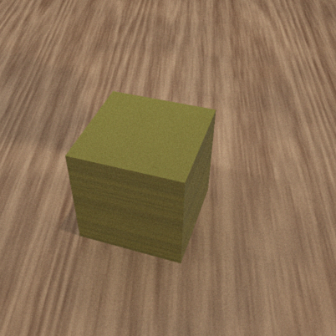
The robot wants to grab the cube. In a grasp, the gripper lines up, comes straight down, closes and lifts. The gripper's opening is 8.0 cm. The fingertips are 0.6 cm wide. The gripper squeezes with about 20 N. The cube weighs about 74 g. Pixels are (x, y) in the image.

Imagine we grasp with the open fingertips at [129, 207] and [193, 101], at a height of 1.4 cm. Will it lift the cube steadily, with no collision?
No
